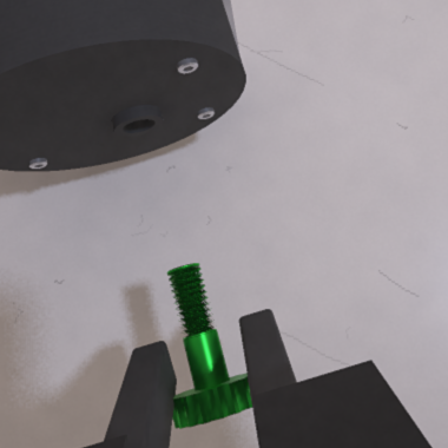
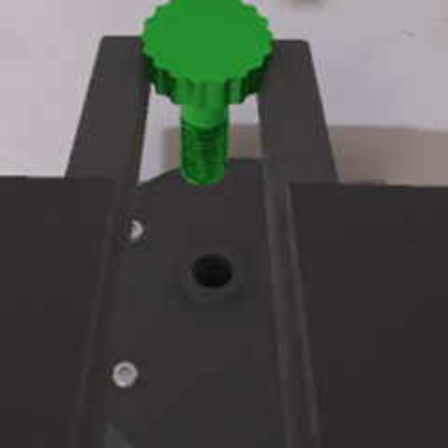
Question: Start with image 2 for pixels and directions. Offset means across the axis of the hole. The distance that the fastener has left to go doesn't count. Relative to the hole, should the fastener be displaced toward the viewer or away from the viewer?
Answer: Away from the viewer

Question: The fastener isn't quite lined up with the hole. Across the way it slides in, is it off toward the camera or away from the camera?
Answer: toward

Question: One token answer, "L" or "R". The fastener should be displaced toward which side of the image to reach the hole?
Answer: R
